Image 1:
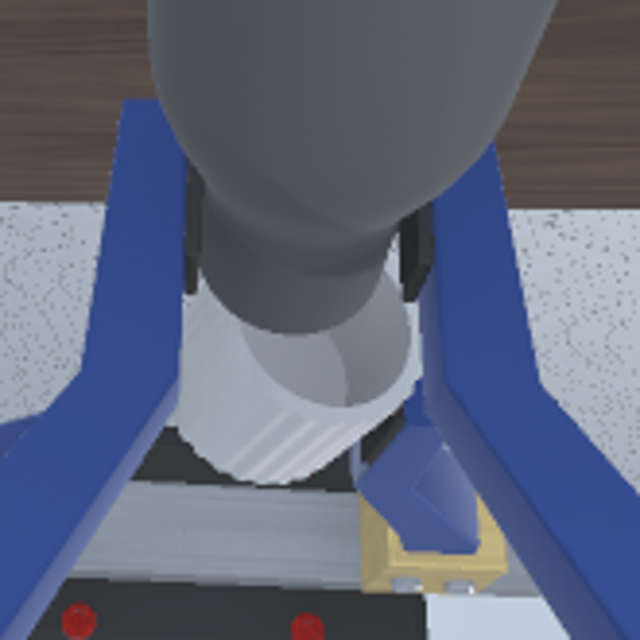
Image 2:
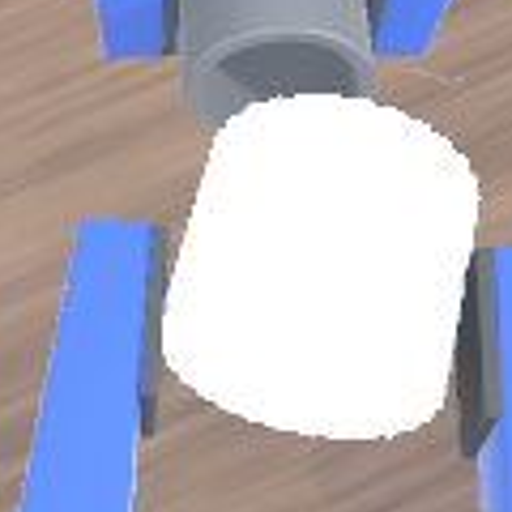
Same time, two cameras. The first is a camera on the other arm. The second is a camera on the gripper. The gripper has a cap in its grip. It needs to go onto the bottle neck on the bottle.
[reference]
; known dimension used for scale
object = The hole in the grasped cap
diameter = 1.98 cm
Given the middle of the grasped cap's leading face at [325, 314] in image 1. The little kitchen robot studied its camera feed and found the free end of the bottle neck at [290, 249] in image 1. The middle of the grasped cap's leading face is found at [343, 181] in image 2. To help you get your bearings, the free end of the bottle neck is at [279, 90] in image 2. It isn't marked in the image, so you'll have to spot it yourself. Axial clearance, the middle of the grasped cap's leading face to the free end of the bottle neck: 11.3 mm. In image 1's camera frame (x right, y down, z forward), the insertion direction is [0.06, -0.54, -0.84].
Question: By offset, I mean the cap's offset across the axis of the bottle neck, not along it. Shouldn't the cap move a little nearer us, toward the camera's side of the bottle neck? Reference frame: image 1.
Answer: No
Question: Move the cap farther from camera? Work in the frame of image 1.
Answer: Yes
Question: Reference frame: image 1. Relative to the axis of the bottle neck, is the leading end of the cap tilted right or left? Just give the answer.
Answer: right
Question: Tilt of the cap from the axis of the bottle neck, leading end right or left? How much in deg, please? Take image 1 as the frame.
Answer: right, 16°
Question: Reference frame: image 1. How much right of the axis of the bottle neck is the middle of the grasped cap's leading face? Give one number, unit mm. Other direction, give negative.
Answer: 5
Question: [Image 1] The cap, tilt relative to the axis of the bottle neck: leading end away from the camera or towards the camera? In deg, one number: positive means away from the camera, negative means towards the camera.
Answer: 6
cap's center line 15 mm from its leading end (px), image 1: [270, 369]
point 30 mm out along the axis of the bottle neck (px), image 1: [266, 364]
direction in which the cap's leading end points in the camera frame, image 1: [0.35, -0.53, -0.77]
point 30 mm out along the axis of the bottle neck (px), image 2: [308, 388]
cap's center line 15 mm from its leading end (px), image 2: [308, 327]
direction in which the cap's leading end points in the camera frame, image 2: [0.24, -0.81, 0.54]
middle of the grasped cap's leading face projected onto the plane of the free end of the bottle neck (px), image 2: [330, 77]
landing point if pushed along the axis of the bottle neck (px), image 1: [338, 267]
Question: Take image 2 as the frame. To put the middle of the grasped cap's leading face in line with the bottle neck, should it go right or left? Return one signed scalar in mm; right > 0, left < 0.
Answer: -5
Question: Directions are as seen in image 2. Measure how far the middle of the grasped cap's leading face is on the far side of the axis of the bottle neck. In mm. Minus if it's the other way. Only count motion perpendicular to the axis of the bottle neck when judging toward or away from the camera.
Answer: -1
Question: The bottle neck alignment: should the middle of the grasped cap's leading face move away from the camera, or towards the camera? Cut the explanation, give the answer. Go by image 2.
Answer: away
